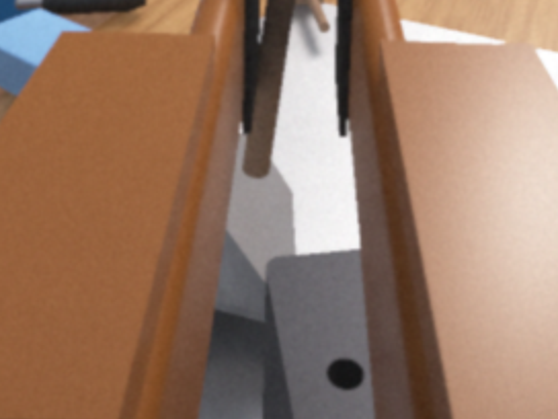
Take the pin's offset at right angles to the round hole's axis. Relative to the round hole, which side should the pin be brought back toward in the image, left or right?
Right
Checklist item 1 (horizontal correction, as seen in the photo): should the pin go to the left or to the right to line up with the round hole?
Right
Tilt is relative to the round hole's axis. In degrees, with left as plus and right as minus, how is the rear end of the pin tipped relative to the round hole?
-7°
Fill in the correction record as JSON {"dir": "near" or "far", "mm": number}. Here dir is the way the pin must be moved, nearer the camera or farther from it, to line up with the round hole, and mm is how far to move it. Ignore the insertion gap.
{"dir": "near", "mm": 10.6}
